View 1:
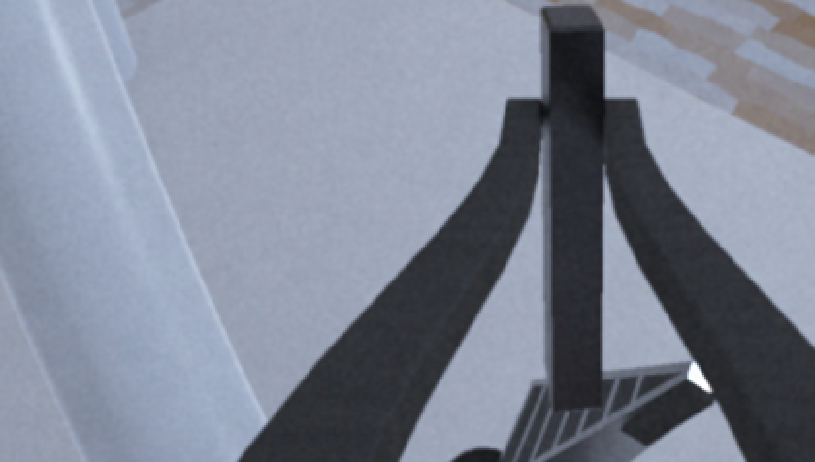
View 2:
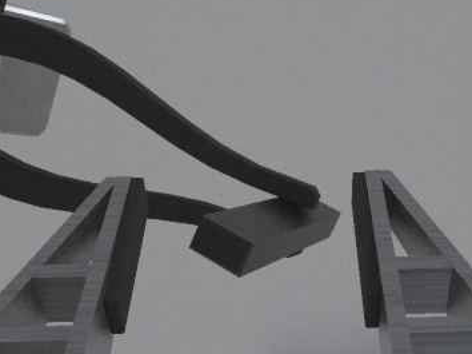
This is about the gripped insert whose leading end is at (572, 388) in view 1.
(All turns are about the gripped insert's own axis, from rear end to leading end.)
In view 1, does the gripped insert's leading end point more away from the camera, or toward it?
away

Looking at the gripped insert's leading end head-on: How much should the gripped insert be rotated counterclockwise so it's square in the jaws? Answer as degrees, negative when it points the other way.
7

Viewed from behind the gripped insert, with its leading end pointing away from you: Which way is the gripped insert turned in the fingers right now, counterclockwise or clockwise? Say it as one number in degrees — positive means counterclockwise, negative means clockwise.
7

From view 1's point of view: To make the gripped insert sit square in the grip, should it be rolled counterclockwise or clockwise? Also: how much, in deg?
clockwise, 7 degrees

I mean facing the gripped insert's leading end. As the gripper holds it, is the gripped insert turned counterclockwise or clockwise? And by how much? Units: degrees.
clockwise, 7 degrees
